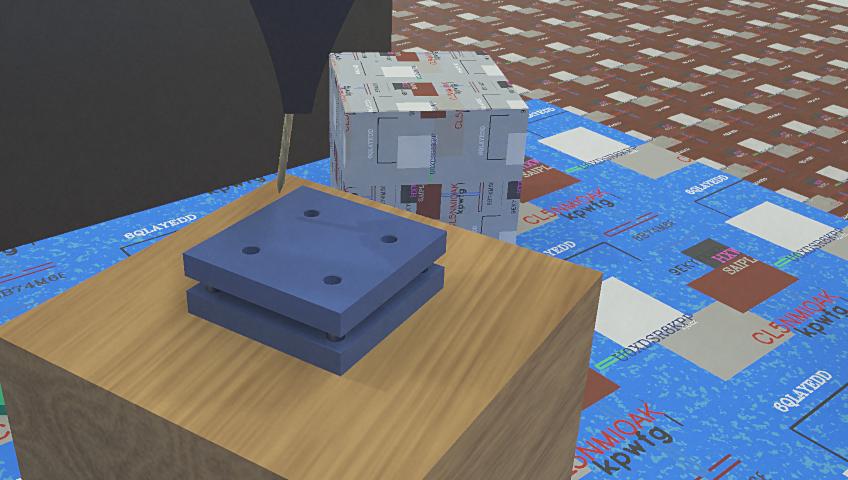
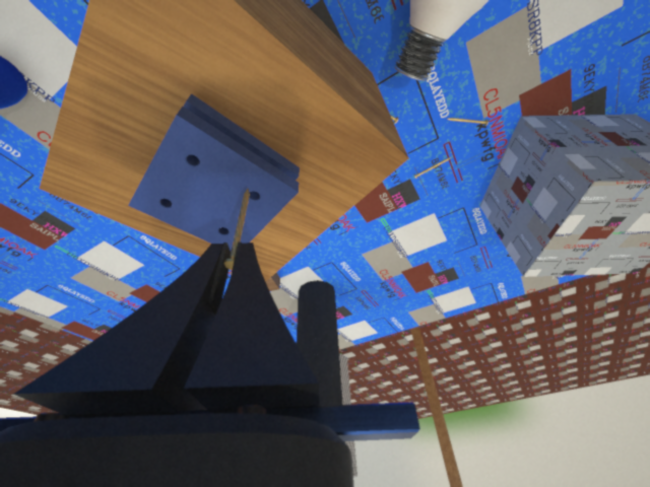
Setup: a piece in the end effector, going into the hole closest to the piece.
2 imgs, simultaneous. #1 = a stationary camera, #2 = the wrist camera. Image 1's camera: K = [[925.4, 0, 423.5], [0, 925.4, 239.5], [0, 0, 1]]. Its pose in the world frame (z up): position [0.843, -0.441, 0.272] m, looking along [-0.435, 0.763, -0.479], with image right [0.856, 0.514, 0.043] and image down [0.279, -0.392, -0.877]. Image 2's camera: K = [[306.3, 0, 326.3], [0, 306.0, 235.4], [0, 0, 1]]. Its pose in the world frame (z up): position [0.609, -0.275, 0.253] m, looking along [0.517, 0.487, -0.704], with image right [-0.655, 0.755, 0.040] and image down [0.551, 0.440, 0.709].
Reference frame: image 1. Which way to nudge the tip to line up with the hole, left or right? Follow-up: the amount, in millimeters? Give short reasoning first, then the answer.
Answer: Tip at [279, 193], hole at [311, 212]
Gap along the axis ≈ 7.0 mm
Pushed straight in, it lands at [279, 214]
Its miss has a component of 31.5 px left
Scale that way ≈ 3.34 px/mm
Offset = 31.5 / 3.34 = 9.4 mm
Answer: Right, 9.4 mm
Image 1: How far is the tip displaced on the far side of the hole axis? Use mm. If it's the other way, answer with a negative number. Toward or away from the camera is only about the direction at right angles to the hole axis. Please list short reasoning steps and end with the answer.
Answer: Image 1: tip at [279, 193], hole at [311, 212]
Image 2: tip at [248, 188], hole at [254, 196]
Let g be the gap along the axis, d the offset away from image 1's camera, and s the offset to the right in image 1
s ≈ -9.4 mm
In image 1 it looks 6.0 mm out along the axis: 0.89 g + 0.45 d + 0.01 s = 6.0
In image 2 it looks -2.9 mm across the axis (right is positive): 0.96 d + 0.28 s = -2.9
Solving: g = 7.0 mm, d = -0.3 mm
Answer: -0.3
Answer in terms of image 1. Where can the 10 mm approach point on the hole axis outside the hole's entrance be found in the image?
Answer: [310, 182]
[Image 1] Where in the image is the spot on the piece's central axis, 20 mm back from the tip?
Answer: [287, 131]
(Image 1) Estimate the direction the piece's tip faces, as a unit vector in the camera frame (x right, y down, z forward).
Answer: [-0.19, 0.86, 0.48]
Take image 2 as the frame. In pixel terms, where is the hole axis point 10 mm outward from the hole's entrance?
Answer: [251, 210]
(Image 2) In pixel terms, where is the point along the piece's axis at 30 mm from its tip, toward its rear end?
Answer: [234, 250]
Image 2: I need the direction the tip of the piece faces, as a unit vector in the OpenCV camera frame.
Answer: [0.00, -0.80, 0.60]
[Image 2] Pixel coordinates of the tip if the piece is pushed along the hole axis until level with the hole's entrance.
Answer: [250, 178]
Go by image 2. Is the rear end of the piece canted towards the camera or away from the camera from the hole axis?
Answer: Away
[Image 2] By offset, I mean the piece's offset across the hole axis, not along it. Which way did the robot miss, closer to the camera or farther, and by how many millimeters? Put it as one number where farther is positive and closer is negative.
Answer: -8.9 mm
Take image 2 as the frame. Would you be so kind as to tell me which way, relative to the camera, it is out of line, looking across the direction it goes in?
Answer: Toward the camera
